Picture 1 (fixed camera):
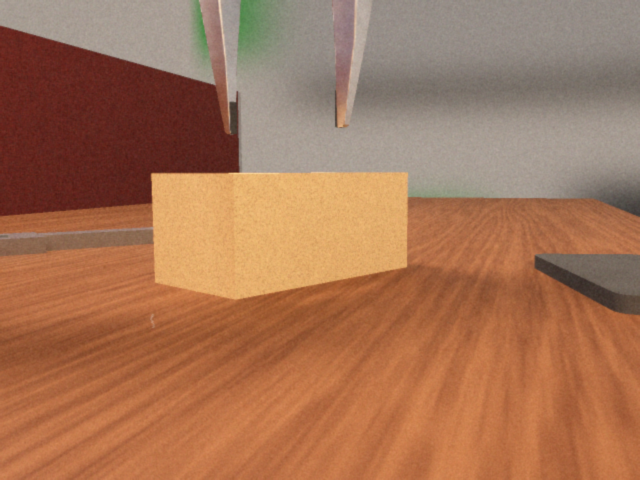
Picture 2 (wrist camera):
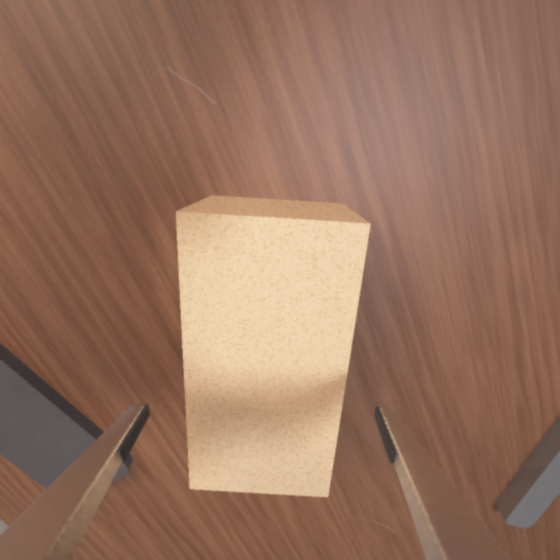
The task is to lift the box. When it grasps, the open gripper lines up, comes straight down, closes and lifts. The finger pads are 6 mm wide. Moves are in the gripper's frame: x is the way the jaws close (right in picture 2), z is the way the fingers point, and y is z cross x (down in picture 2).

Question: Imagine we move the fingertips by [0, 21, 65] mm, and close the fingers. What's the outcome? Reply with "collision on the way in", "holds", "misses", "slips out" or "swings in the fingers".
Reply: holds
